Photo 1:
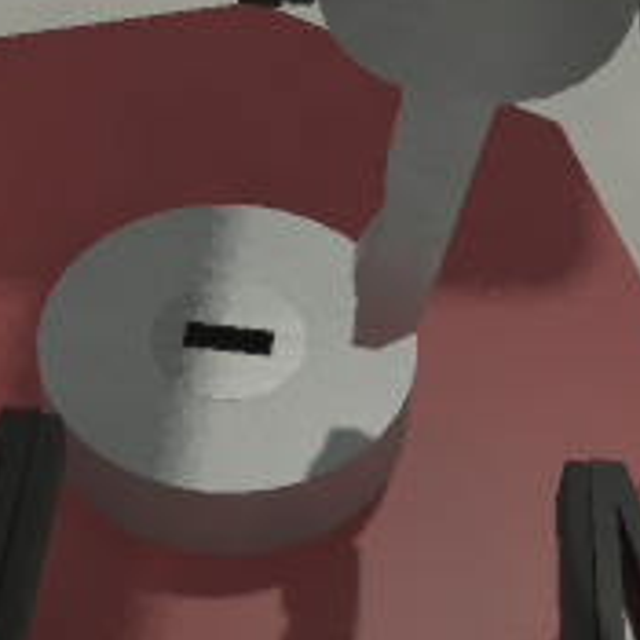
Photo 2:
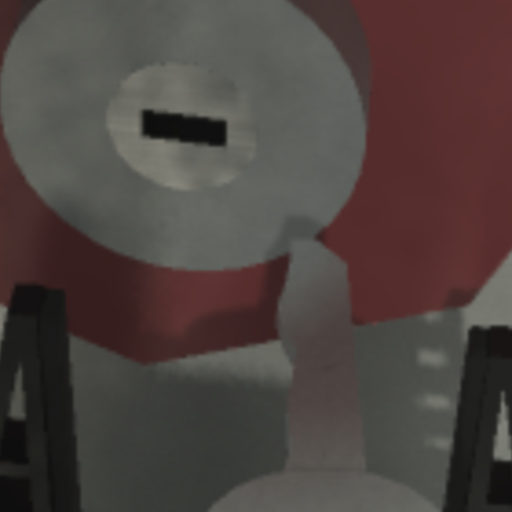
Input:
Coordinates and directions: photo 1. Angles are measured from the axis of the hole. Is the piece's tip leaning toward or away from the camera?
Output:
It's leaning away from the camera.
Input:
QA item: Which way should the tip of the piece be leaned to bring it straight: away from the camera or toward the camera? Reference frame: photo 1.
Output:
The tip should be leaned 2° toward the camera.
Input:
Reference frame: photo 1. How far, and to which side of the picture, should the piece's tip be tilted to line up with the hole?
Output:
7° to the right
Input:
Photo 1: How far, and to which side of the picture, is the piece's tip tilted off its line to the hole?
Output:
7° to the left
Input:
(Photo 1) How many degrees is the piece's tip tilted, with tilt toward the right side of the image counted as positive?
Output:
-7°
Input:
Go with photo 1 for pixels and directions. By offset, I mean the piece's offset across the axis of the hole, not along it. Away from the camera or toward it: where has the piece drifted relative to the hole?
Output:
Toward it
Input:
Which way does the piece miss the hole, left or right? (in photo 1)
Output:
right
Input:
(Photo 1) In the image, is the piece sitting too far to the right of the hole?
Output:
Yes
